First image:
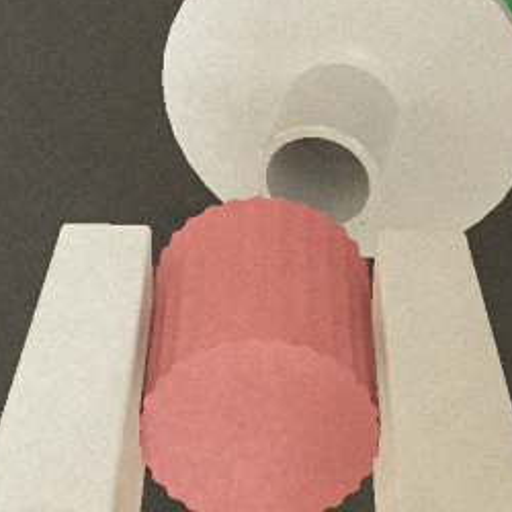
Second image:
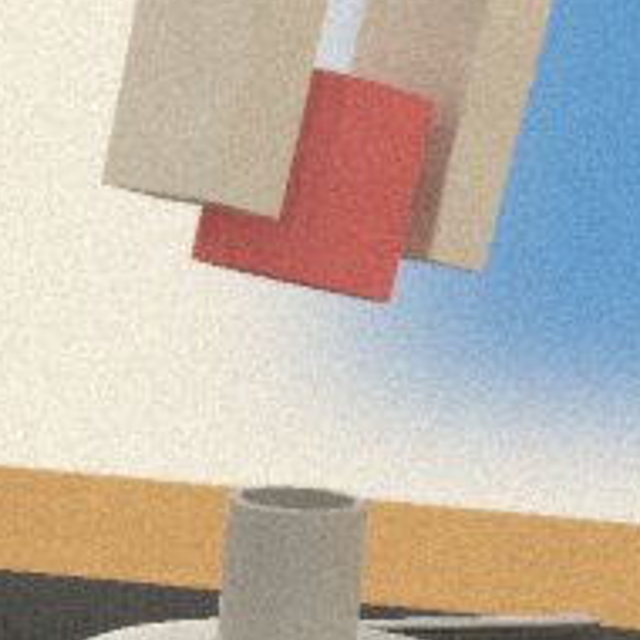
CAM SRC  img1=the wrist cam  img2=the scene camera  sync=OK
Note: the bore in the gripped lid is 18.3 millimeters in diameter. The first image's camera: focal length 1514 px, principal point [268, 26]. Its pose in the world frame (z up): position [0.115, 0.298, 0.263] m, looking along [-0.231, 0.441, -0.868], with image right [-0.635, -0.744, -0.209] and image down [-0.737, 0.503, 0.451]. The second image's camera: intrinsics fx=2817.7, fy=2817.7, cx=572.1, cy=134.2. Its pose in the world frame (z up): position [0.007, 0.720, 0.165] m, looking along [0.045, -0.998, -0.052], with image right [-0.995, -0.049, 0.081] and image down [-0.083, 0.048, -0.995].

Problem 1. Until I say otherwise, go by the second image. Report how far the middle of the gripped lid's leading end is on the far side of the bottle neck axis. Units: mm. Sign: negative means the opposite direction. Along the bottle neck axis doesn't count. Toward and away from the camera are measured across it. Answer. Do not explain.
0.7

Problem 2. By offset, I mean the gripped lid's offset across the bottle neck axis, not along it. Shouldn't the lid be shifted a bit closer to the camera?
Yes

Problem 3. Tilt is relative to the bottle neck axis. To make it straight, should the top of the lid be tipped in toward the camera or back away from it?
It should be tipped 8 degrees in toward the camera.

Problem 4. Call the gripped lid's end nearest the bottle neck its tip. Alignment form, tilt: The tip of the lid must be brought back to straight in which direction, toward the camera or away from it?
The tip must be brought back 8° away from the camera.

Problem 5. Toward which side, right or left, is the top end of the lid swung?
right

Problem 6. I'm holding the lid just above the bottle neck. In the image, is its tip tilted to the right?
No

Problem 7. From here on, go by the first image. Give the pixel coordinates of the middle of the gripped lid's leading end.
[262, 285]

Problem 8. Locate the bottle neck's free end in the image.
[317, 182]

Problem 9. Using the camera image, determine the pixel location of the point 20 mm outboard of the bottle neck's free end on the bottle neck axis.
[286, 275]

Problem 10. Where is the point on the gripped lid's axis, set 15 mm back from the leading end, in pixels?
[260, 373]

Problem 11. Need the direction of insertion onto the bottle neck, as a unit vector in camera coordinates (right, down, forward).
[0.21, -0.45, 0.87]

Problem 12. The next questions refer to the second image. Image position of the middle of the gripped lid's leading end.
[289, 281]

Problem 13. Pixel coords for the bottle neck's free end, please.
[297, 498]

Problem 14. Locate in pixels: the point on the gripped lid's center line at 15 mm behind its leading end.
[318, 158]

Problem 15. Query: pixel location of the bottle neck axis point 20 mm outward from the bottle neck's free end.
[310, 331]

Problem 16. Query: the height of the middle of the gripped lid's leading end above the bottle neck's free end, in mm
25.7 mm

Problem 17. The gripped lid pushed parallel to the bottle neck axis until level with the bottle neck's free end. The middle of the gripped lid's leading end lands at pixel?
[273, 495]

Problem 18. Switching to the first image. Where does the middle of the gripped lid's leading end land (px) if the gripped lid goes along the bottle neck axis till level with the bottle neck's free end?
[305, 164]

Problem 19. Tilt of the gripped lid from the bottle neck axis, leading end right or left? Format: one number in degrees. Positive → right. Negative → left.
-11
